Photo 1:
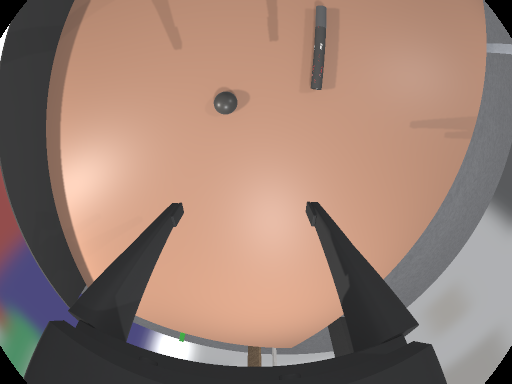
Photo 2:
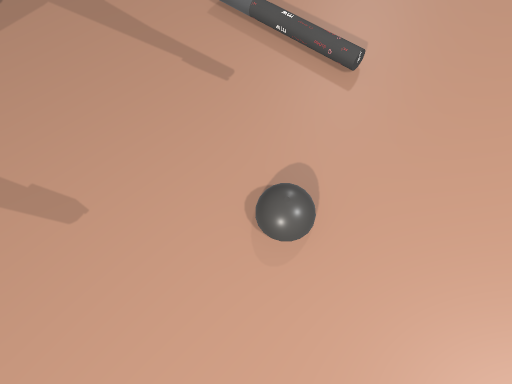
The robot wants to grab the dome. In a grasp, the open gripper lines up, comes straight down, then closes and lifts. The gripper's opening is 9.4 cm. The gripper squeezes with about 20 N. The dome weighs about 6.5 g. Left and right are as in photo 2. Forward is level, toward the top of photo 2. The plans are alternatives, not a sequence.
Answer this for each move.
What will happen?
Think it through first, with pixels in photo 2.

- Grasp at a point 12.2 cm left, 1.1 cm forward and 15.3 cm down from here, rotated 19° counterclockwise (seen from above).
Open fingertips: (179, 308) and (240, 154)
Their height above the table: 0.6 cm
Way in: clear.
Between the pads: nothing. They close 1.5 cm to the side of it.
Answer: The fingers miss it, and close on air.

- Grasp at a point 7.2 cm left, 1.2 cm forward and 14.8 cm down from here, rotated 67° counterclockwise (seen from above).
Open fingertips: (260, 154) and (362, 294)
Their height above the table: 1.1 cm
Way in: clear.
The fingers overlap it by 0.6 cm from their tips.
They meet a corner or a slope.
That's too steep for friction to hold.
Answer: It slips out of the fingers as they lift.
